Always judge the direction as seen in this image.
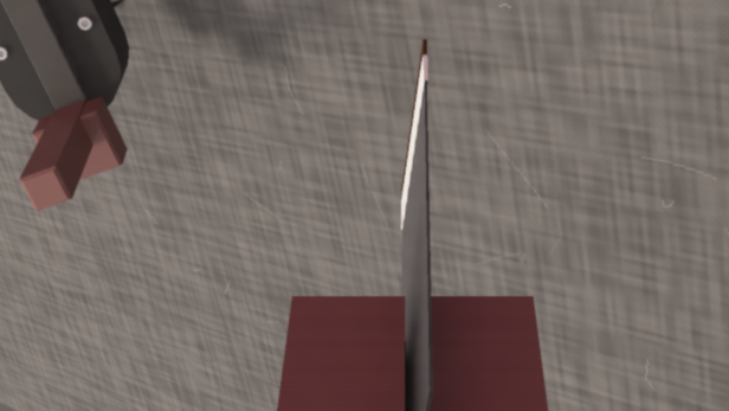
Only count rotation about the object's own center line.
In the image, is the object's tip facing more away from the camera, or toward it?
Away

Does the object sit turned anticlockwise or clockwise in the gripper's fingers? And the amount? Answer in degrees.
Clockwise, 7 degrees
